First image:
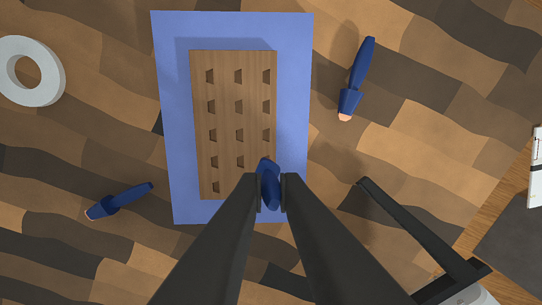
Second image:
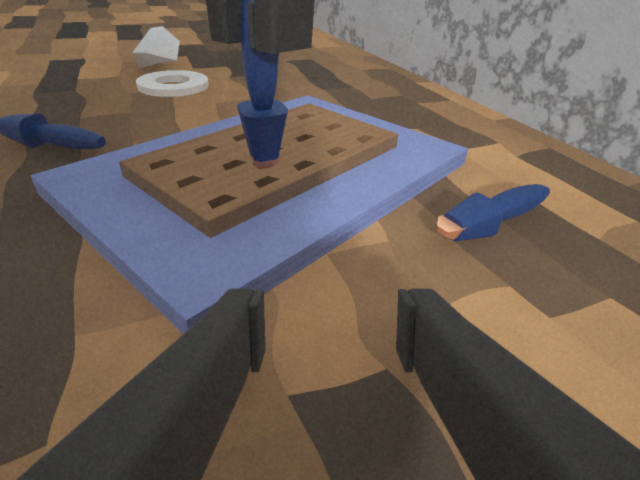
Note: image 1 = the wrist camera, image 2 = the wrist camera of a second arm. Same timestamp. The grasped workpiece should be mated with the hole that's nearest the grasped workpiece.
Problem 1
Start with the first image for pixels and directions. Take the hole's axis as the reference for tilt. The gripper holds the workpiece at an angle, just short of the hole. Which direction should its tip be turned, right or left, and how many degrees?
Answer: Right, 2 degrees
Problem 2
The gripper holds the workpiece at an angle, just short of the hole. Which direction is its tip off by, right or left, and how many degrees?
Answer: Left, 2 degrees
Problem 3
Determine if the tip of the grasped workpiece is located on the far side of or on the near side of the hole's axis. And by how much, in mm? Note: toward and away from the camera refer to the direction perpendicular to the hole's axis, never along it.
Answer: Near side, 1.5 mm
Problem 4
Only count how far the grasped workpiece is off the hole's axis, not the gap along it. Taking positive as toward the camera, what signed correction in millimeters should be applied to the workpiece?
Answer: -1.5 mm
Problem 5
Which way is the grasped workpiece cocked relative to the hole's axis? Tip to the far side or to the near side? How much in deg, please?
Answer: Near side, 2°
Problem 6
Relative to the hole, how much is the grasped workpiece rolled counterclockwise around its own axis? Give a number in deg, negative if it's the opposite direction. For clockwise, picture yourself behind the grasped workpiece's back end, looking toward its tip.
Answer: -23
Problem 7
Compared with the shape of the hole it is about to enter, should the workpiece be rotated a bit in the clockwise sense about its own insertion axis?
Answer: No
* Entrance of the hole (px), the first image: [266, 161]
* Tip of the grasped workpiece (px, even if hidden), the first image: [264, 162]
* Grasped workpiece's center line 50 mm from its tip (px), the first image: [270, 187]
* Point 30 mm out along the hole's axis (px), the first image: [267, 172]
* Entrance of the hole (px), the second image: [265, 181]
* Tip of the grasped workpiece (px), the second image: [264, 166]
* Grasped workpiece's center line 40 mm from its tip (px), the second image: [261, 73]
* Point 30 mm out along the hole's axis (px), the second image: [262, 114]
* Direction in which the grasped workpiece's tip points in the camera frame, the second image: [-0.05, 0.78, 0.63]
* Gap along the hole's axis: 6.0 mm
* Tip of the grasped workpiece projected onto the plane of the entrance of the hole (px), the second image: [265, 179]
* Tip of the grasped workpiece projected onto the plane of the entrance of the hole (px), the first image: [264, 160]
